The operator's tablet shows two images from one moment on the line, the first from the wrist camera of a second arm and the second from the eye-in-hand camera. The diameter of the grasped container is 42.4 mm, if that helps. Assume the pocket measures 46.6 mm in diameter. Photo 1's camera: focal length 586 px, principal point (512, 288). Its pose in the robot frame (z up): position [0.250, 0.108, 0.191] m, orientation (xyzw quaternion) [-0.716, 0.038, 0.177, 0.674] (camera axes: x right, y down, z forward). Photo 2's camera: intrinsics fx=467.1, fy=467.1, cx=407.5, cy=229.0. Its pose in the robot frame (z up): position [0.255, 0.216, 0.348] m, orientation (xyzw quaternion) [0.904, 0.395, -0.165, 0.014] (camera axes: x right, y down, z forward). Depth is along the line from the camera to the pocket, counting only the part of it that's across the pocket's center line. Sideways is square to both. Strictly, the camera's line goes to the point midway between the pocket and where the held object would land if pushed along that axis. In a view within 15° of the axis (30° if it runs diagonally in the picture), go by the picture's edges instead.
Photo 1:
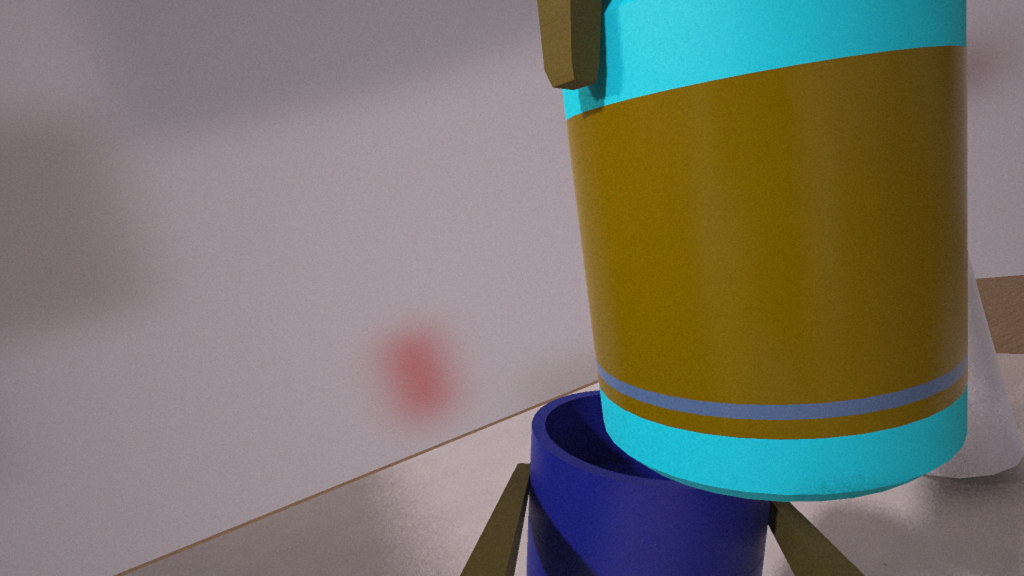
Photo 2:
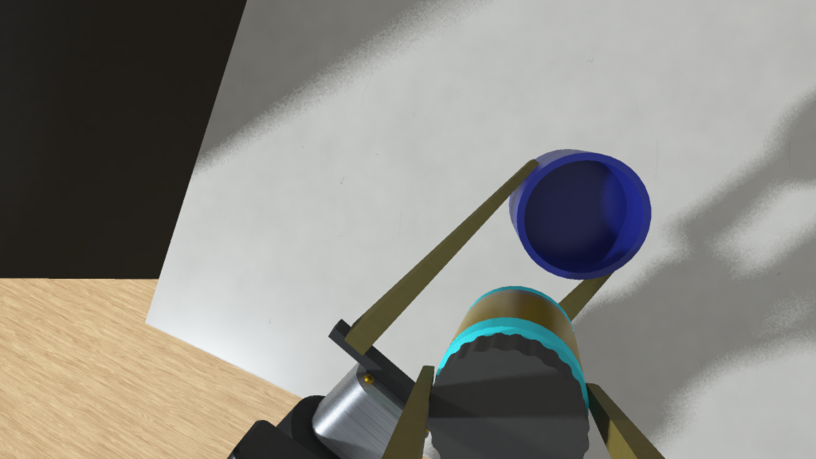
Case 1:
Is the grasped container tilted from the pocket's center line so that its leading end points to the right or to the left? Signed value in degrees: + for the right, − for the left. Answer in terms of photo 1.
9
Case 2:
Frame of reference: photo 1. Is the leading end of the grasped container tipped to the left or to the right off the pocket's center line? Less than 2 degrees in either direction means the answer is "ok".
Right
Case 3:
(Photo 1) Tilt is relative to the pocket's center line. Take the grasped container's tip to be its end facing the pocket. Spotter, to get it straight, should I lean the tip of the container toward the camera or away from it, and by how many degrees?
Toward the camera, 4°
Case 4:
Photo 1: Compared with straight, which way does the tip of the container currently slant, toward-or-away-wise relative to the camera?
Away from the camera
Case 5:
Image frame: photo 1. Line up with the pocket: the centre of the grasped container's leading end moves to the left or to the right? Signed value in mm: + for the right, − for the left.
-18.5
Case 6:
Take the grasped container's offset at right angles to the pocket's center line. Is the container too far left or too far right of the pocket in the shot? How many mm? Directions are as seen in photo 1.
Right, 18.5 mm
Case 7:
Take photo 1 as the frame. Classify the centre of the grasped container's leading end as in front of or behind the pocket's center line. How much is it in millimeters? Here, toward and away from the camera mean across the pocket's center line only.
In front, 47.4 mm
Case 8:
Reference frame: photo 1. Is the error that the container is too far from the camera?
No
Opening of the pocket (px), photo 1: (648, 429)
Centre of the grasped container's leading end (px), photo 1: (765, 421)
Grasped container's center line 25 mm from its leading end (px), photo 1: (752, 235)
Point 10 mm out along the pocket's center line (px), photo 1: (651, 387)
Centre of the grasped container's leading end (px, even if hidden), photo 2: (516, 338)
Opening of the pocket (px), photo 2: (582, 218)
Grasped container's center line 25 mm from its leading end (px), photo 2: (513, 364)
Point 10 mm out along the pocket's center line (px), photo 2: (589, 222)
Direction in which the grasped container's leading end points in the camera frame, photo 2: [0.27, -0.11, 0.96]
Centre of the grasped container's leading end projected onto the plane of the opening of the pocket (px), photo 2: (511, 315)
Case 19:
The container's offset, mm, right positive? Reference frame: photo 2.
-45.3 mm
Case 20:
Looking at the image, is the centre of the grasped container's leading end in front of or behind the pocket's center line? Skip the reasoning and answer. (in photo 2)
Behind
